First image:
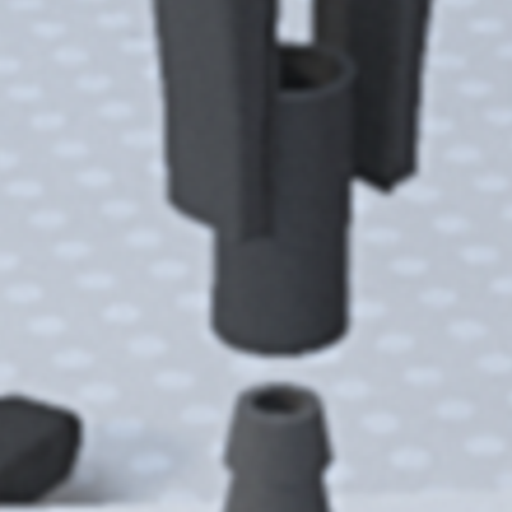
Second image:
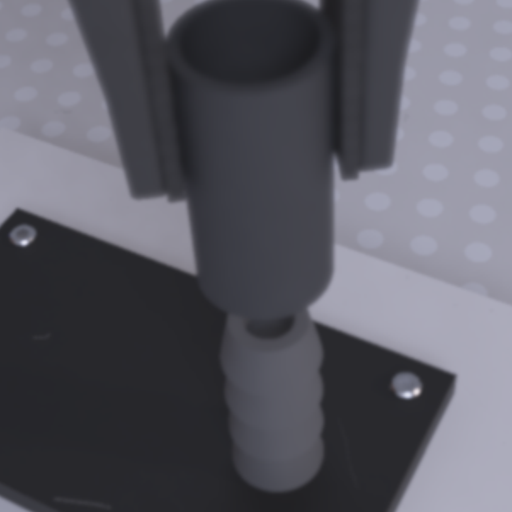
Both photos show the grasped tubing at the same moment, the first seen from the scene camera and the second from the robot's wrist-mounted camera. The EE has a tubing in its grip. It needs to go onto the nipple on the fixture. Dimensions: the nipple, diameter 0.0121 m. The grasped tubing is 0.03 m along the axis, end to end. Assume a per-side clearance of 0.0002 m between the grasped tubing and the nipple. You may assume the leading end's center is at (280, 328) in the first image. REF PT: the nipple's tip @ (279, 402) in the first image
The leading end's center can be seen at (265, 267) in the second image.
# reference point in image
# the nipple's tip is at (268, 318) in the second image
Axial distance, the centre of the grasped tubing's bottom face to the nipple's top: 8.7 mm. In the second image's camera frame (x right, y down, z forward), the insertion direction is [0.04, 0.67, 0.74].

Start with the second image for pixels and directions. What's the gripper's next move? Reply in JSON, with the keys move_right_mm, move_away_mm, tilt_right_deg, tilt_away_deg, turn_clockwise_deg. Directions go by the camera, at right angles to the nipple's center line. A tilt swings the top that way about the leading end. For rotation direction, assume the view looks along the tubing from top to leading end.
{"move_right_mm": 0.0, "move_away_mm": 0.0, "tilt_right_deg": 0, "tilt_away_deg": 0, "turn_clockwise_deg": 0}
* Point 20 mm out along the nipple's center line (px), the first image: (281, 231)
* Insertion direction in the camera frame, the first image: [-0.04, 0.95, 0.32]
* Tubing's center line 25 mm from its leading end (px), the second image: (252, 84)
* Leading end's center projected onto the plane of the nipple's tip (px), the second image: (268, 318)
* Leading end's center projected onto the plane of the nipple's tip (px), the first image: (279, 402)
